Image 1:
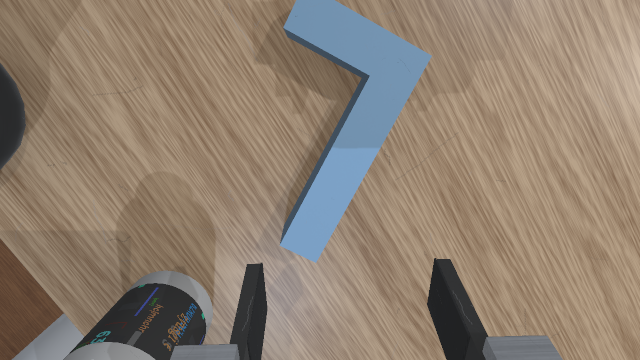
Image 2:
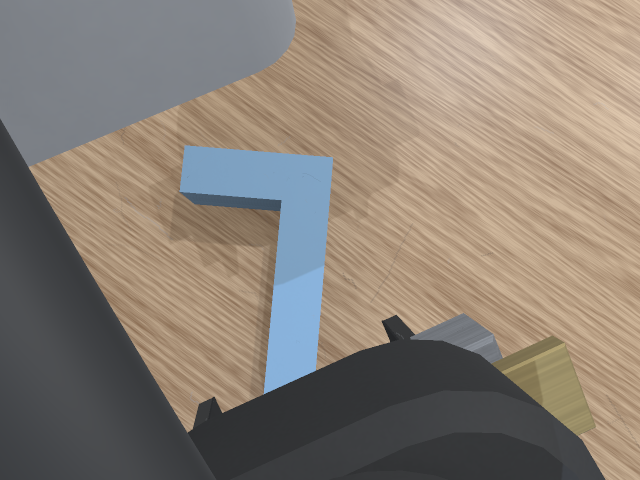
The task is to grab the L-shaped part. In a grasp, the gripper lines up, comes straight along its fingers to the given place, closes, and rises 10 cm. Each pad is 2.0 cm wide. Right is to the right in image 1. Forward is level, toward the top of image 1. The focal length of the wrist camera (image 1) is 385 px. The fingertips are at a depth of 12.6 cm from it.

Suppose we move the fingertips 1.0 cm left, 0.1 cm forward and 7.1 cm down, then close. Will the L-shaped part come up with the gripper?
Yes.

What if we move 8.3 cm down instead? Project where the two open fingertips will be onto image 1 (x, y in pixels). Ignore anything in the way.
[284, 209] and [384, 206]

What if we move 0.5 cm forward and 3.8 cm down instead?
[275, 231] and [404, 227]
